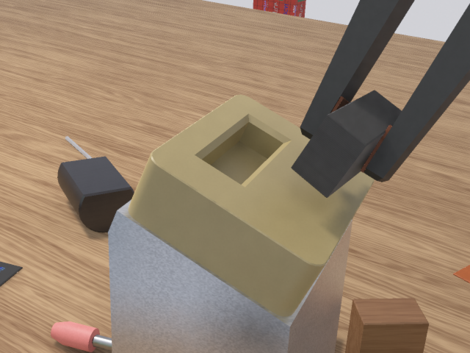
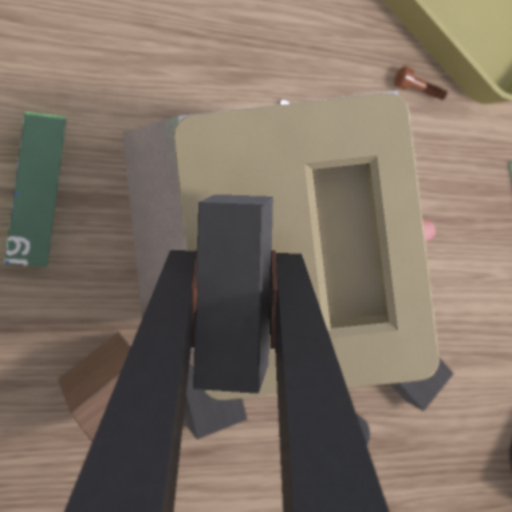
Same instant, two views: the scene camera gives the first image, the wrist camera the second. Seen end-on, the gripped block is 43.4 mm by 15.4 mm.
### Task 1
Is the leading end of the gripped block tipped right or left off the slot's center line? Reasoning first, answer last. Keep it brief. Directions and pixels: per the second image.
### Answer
Leading end at (241, 278)
20 mm back along its center line: (230, 294)
If it were straight, that would be at (237, 294)
The difference has a component of 6.9 px left
At about 4.26 px/mm, that's 6.9 / 4.26 = 1.6 mm
Its tail end leans asin(1.6 / 20) = 5° that way, so its leading end points right
Final answer: right

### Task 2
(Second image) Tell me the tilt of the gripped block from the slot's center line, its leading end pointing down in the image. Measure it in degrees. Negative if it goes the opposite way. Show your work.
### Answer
Leading end at (241, 278)
20 mm back along its center line: (230, 294)
If it were straight, that would be at (237, 294)
The difference has a component of 0.5 px down in the image
At about 4.29 px/mm, that's 0.5 / 4.29 = 0.1 mm
Its tail end leans asin(0.1 / 20) = 0° that way
Final answer: 0

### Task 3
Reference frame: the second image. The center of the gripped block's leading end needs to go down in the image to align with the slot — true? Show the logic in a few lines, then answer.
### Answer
Leading end at (241, 278), slot at (351, 246)
Gap along the axis ≈ 10.1 mm
Pushed straight in, it lands at (243, 271)
Its miss has a component of 25.5 px down in the image
Scale that way ≈ 3.67 px/mm
Offset = 25.5 / 3.67 = 6.9 mm
Final answer: no

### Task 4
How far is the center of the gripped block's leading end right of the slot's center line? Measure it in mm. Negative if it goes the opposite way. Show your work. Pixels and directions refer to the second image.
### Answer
Leading end at (241, 278), slot at (351, 246)
Gap along the axis ≈ 10.1 mm
Pushed straight in, it lands at (243, 271)
Its miss has a component of 107.2 px left
Scale that way ≈ 3.66 px/mm
Offset = 107.2 / 3.66 = 29.3 mm
Final answer: -29.3

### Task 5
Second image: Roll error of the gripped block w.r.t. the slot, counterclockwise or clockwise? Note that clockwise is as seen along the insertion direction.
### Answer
clockwise

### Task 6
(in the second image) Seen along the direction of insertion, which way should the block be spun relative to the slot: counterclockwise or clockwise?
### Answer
It should be spun counterclockwise.
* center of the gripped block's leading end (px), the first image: (333, 165)
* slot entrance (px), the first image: (246, 147)
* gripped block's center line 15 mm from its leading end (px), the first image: (357, 133)
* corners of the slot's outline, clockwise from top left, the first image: (202, 156), (250, 117), (285, 139), (242, 181)
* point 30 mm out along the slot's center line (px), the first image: (282, 77)
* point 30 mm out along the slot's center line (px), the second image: (362, 265)
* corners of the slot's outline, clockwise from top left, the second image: (312, 169), (370, 163), (390, 324), (331, 330)
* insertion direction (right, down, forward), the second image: [0.04, 0.03, 1.00]
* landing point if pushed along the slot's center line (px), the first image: (320, 187)

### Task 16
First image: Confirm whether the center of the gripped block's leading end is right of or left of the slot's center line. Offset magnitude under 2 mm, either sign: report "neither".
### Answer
right

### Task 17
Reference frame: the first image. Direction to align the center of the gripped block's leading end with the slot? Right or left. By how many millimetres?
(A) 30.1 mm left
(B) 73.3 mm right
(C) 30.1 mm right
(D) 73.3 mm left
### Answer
A
